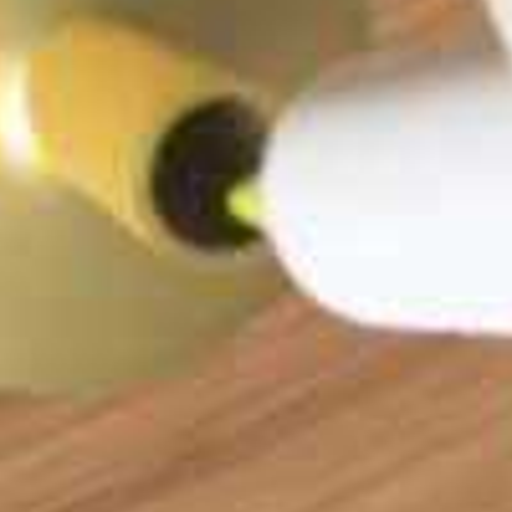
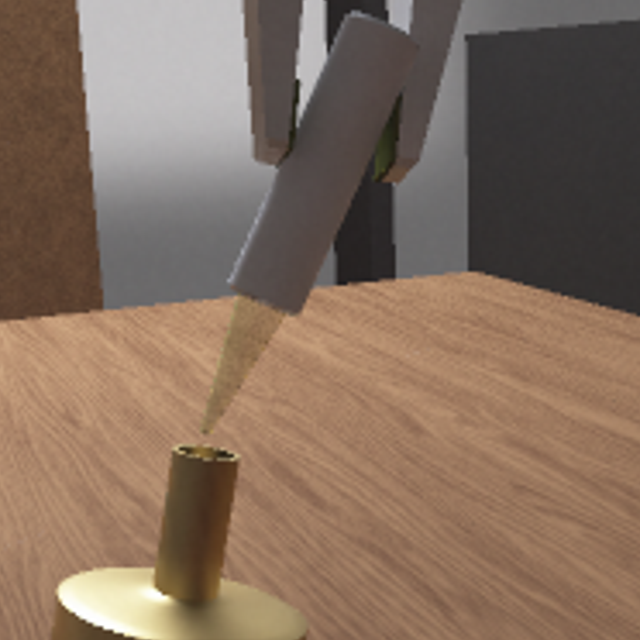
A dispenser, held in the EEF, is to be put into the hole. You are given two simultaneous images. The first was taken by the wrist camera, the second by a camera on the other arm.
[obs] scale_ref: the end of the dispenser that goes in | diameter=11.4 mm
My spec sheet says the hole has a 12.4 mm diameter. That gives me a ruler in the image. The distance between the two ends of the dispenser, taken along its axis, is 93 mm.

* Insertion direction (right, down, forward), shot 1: [-0.32, -0.07, 0.94]
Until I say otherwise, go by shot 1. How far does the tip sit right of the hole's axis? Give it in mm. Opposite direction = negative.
0.2
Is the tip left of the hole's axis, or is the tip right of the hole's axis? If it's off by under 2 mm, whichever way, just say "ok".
ok
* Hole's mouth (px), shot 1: [224, 174]
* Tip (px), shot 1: [245, 200]
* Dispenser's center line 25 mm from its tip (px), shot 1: [354, 190]
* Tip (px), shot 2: [204, 433]
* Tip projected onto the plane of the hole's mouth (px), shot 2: [201, 451]
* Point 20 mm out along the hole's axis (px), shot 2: [219, 362]
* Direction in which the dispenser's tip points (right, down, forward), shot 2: [-0.40, 0.89, 0.20]
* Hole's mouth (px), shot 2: [206, 452]
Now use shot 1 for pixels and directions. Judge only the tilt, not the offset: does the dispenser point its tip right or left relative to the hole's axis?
Right
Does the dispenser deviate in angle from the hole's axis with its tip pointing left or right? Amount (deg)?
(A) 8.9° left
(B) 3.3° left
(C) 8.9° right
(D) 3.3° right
D
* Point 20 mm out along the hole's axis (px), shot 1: [324, 238]
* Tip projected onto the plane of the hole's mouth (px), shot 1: [226, 188]
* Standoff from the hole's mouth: 4.1 mm
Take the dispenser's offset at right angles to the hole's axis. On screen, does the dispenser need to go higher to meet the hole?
Yes
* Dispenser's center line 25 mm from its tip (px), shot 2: [250, 328]
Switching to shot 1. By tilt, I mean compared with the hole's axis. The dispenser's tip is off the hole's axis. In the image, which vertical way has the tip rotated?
Down
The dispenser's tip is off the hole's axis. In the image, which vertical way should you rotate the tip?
Up
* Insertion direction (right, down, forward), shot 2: [-0.14, 0.96, 0.25]
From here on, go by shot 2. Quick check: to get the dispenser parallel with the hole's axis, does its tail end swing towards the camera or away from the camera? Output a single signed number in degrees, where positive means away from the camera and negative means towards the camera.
-2.2
